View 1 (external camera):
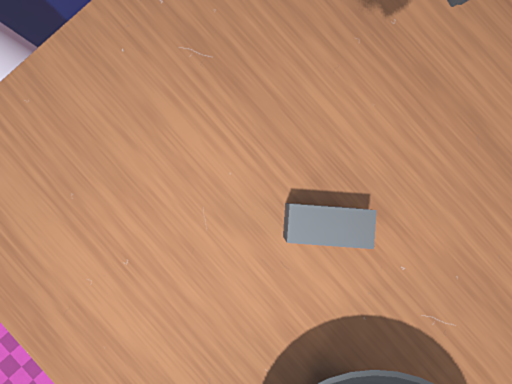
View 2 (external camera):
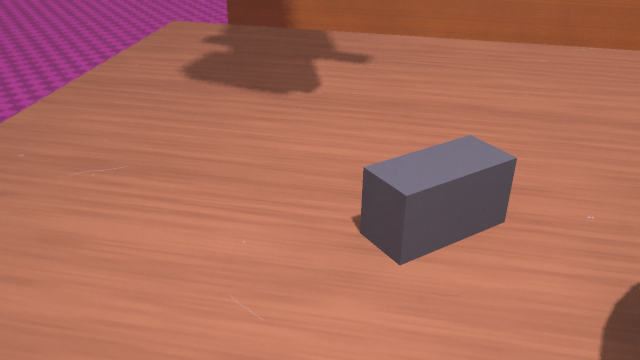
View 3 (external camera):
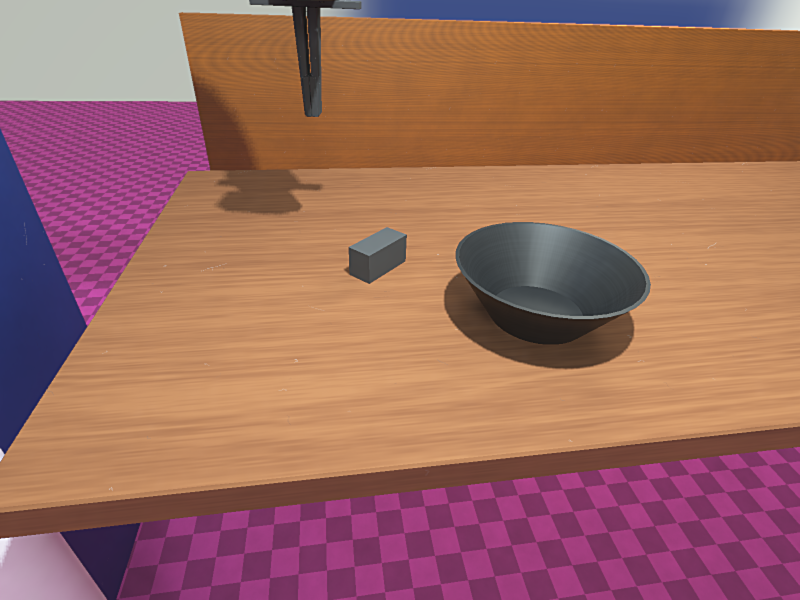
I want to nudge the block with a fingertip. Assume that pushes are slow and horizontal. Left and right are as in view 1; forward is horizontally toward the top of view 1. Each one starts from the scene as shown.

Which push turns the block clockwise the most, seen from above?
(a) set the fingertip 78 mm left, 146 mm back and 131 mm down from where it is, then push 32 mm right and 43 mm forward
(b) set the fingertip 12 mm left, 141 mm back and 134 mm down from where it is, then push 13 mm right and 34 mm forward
(a)

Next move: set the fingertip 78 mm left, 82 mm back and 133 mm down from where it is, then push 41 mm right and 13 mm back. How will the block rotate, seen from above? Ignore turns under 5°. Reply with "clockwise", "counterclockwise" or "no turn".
no turn

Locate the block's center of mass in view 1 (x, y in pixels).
(326, 224)

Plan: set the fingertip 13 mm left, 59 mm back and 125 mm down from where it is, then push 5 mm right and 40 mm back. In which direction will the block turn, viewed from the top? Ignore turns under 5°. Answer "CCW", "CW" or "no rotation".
CW

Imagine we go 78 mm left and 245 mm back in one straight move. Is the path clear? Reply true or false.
true

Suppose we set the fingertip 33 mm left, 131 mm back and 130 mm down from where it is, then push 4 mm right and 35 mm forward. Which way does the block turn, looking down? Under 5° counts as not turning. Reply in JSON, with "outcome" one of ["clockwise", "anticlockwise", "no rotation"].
{"outcome": "clockwise"}

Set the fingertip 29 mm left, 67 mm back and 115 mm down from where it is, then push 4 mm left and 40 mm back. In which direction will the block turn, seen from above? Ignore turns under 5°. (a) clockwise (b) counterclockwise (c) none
b

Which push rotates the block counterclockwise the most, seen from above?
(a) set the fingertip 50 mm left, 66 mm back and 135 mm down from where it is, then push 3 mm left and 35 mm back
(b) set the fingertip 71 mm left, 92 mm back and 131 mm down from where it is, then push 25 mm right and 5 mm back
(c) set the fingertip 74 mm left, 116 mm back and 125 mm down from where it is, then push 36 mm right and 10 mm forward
(a)

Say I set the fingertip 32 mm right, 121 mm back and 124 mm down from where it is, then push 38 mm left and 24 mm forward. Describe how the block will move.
It slides, and turns counterclockwise by about 10° (seen from above).

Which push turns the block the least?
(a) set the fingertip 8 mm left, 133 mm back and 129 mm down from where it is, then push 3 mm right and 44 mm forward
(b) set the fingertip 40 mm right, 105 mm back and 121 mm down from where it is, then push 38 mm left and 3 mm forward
(b)
